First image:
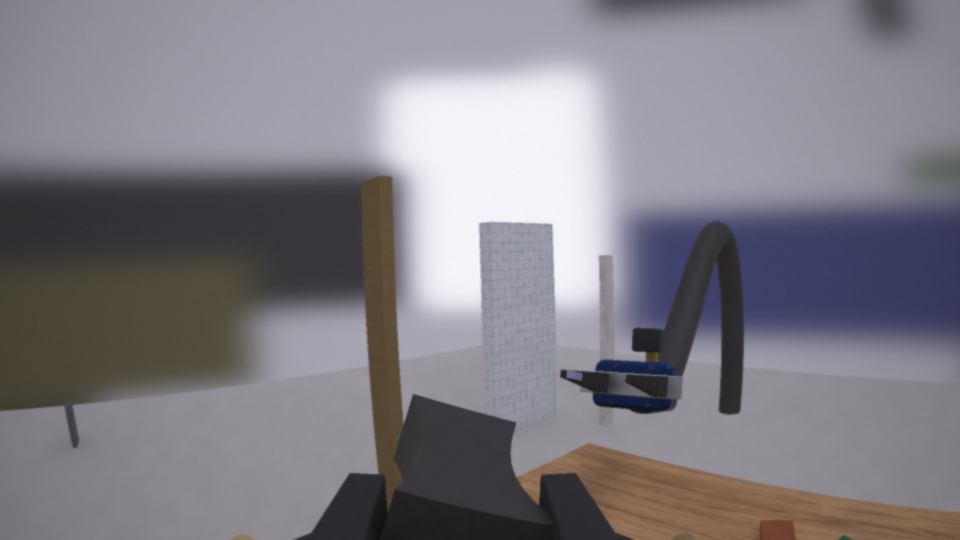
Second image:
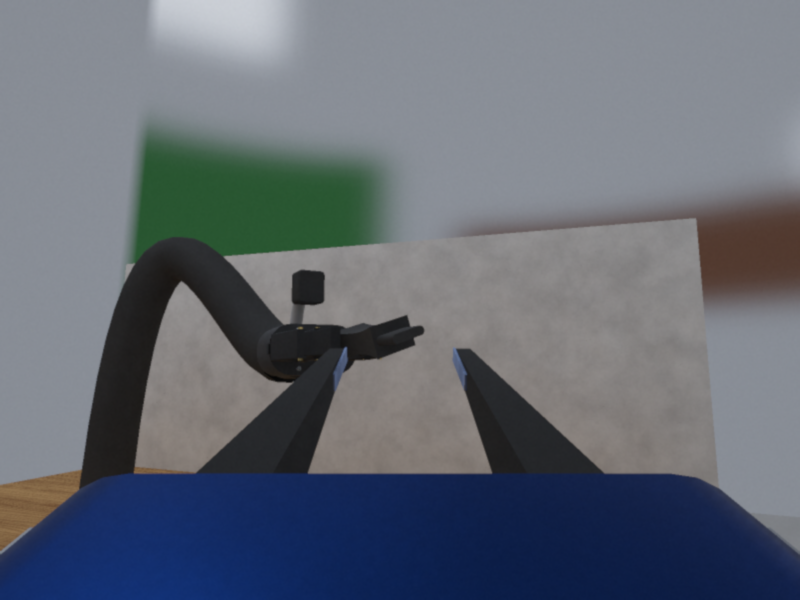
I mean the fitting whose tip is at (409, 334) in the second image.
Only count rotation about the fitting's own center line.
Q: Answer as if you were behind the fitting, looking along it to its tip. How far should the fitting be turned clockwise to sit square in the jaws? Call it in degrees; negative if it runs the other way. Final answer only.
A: -17
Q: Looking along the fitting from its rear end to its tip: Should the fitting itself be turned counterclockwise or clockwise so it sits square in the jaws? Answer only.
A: Counterclockwise
